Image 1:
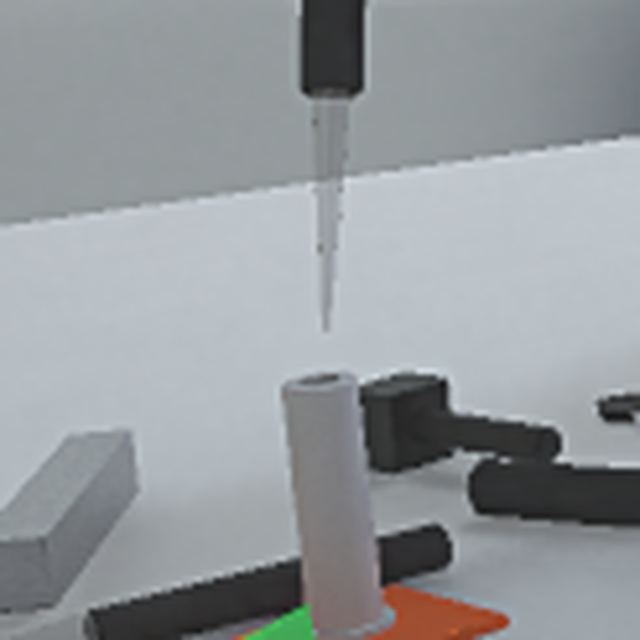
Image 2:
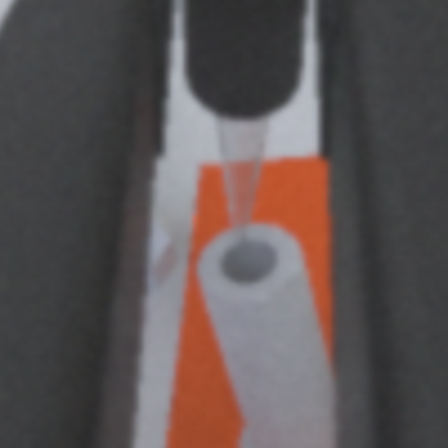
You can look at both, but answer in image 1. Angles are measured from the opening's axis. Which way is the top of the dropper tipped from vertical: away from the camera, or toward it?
away
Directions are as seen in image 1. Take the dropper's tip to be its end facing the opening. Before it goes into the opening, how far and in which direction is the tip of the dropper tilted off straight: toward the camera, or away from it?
19° toward the camera
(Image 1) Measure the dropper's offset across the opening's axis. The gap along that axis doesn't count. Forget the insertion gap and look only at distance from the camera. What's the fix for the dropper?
Move it toward the camera.
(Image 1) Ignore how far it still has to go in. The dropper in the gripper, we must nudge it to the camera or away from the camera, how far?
To the camera, 2.3 mm.
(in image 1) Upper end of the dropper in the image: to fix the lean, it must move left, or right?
left
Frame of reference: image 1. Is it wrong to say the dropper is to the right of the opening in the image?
No
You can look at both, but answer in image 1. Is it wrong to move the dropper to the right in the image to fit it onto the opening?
Yes
